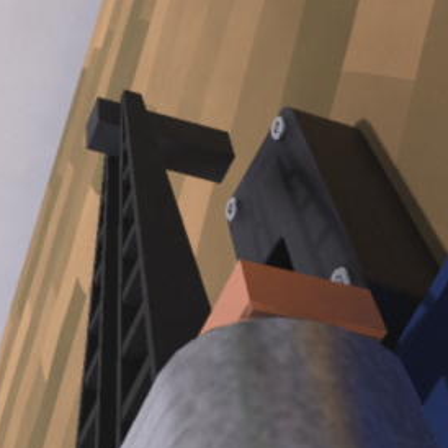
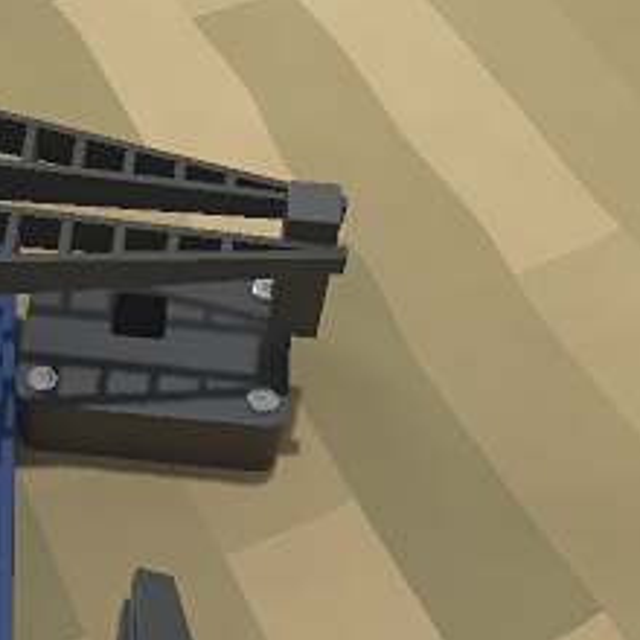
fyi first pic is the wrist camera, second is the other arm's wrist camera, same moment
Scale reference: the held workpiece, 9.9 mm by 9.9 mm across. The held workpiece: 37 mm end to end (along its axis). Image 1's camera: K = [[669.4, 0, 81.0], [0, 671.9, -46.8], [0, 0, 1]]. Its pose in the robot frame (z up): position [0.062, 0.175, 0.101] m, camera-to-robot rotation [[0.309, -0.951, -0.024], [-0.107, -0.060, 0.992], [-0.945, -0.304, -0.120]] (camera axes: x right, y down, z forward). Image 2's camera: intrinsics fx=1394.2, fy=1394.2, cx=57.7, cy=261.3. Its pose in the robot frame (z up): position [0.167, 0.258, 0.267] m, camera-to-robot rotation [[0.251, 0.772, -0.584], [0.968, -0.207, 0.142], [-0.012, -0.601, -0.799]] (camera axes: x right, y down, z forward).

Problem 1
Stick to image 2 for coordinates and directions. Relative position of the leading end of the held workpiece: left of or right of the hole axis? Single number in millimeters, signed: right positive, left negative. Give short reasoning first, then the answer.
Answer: Tip at (292, 317), hole at (139, 314)
Gap along the axis ≈ 7.5 mm
Pushed straight in, it lands at (288, 337)
Its miss has a component of 151.0 px right
Scale that way ≈ 4.7 px/mm
Offset = 151.0 / 4.7 = 32.1 mm
So: +32.1

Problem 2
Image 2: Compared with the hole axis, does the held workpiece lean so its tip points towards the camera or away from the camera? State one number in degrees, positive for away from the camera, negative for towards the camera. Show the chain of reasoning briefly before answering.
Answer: If it were straight, the held workpiece would be seen about 36° from end-on
It's seen about 37° from end-on
Its rear end leans 37 - 36 = 1° away from the camera, so its tip points towards the camera
So: -1

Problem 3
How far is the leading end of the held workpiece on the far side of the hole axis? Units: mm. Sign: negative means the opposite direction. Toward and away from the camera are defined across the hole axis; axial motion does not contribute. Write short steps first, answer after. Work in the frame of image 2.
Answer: Image 2: tip at (292, 317), hole at (139, 314)
Image 1: tip at (224, 157), hole at (277, 272)
Let g be the gap along the axis, d the offset away from image 2's camera, and s the offset to the right in image 2
s ≈ 32.2 mm
In image 2 it looks 1.4 mm out along the axis: 0.57 g + 0.82 d - 0.08 s = 1.4
In image 1 it looks 16.7 mm out along the axis: 0.88 g + 0.35 d + 0.32 s = 16.7
Solving: g = 7.4 mm, d = -0.3 mm
So: -0.3
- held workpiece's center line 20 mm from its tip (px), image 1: (154, 139)
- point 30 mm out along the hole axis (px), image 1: (152, 238)
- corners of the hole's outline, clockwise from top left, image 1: (281, 234), (295, 276), (272, 311), (260, 268)
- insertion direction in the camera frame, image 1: [0.94, 0.30, 0.12]
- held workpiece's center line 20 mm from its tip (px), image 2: (304, 258)
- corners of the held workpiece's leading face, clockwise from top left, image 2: (269, 296), (317, 300), (316, 339), (268, 334)
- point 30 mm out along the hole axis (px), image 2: (144, 228)
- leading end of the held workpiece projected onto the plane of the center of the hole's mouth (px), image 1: (250, 165)

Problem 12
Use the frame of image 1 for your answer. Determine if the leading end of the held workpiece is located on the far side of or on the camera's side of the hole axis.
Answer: far side

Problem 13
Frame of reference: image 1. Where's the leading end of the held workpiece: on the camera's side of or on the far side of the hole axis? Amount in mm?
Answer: far side, 23.2 mm
